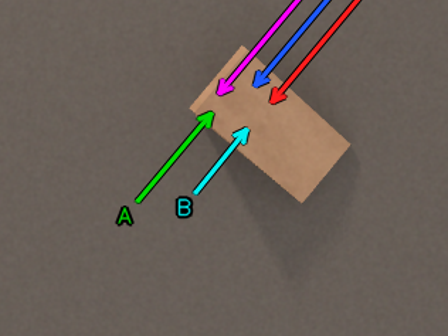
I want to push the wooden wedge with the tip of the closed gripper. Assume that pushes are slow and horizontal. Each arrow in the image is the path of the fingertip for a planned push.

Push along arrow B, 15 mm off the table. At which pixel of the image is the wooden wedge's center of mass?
(259, 116)

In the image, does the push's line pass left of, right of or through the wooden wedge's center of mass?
Through it

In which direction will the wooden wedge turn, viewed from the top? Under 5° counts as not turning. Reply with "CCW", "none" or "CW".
none
